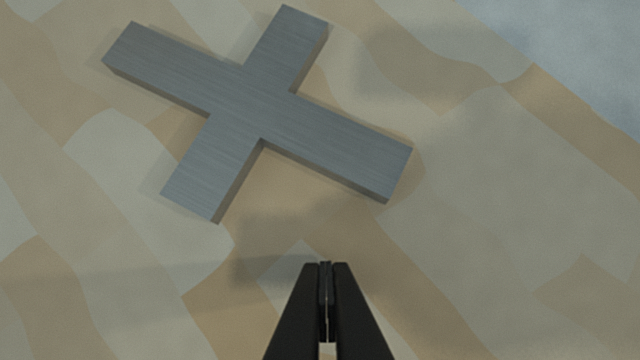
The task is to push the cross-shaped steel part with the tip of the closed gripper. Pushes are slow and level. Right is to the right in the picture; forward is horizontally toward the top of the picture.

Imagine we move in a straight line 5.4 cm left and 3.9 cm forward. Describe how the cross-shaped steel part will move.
It slides, and turns clockwise by about 20° (seen from above).
